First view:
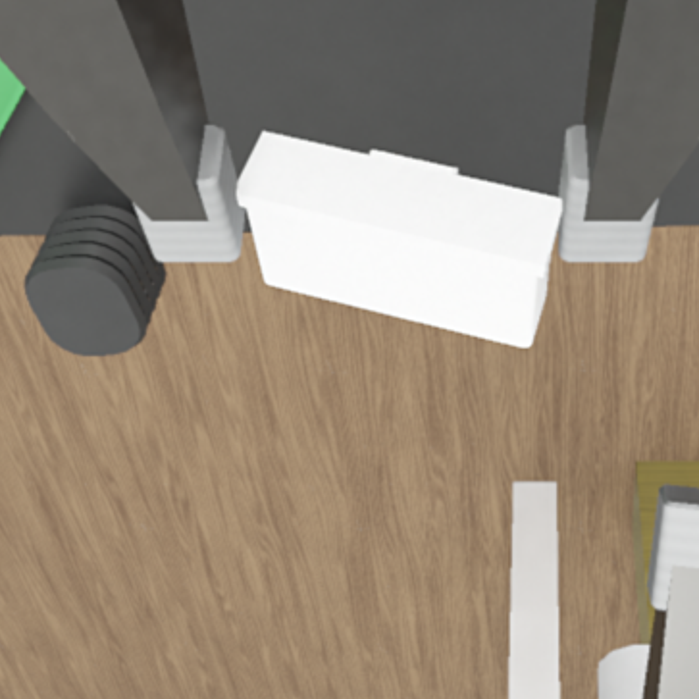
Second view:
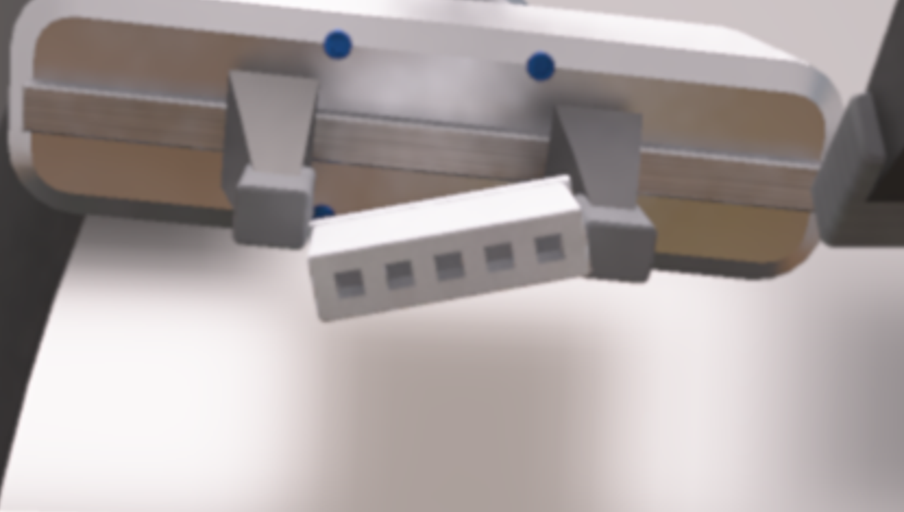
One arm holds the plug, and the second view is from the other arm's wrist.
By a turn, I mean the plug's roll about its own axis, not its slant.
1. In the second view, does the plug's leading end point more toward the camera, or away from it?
Toward
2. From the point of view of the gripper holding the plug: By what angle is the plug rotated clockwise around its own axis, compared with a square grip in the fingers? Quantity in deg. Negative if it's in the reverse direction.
16.2
